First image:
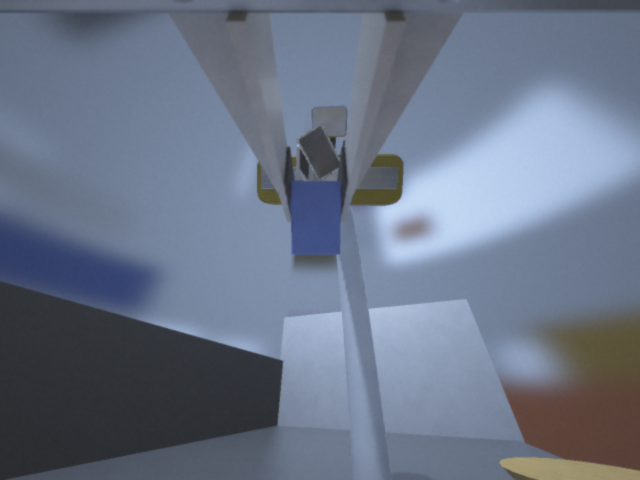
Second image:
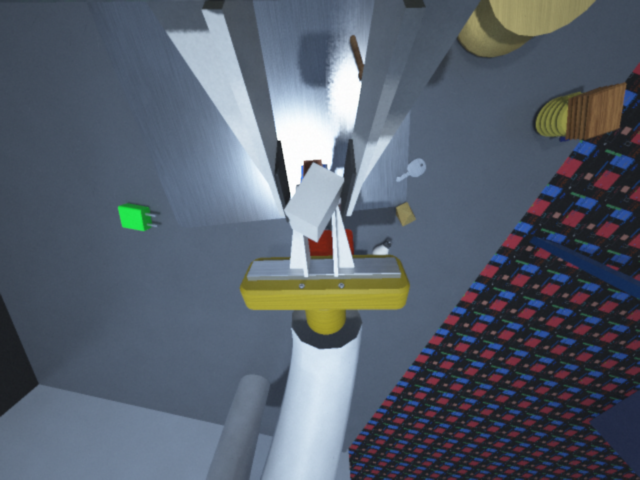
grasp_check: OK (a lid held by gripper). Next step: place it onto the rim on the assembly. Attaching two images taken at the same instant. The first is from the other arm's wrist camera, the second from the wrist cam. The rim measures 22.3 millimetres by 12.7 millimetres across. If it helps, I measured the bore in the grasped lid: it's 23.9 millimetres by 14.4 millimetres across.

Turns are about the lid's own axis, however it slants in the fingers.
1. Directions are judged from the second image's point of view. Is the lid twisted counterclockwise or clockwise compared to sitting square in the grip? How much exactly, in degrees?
Clockwise, 29 degrees
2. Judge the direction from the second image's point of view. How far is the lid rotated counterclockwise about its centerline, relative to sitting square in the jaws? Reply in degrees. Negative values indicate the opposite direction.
-29
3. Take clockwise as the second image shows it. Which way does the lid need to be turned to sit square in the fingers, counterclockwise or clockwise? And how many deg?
Counterclockwise, 29 degrees
